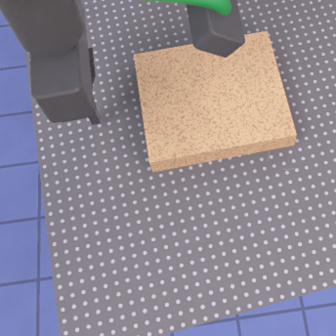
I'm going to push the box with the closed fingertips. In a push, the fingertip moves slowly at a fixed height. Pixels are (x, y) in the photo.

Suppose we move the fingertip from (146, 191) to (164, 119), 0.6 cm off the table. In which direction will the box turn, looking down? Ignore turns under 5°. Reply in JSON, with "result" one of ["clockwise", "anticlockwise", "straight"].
{"result": "clockwise"}
